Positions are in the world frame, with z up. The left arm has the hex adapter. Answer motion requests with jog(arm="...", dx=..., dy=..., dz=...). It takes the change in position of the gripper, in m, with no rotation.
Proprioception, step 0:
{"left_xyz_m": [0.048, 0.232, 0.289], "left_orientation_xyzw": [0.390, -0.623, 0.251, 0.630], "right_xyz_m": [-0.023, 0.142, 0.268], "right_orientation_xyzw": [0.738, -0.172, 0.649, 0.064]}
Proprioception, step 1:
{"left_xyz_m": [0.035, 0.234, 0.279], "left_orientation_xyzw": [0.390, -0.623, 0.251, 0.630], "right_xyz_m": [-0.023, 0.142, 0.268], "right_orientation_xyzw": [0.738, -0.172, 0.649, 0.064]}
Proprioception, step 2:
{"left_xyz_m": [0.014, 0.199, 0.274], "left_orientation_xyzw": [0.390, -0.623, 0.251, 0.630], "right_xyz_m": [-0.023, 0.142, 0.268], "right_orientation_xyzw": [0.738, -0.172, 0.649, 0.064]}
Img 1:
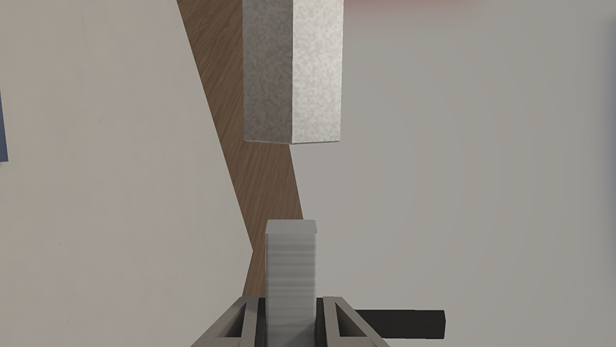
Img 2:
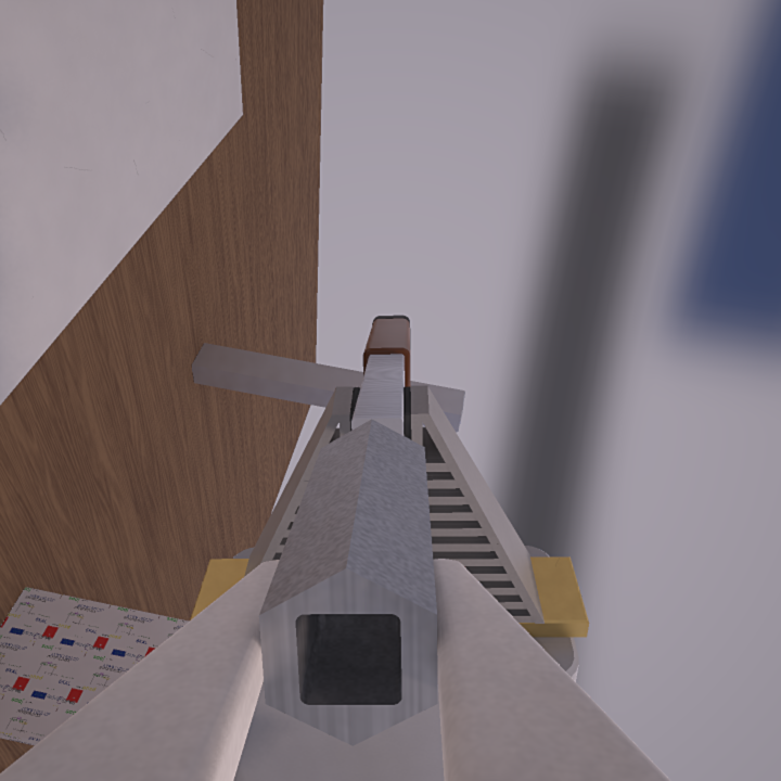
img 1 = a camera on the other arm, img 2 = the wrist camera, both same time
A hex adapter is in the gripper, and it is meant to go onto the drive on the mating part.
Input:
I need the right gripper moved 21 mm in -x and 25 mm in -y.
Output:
jog(arm="right", dx=-0.021, dy=-0.025, dz=0.000)
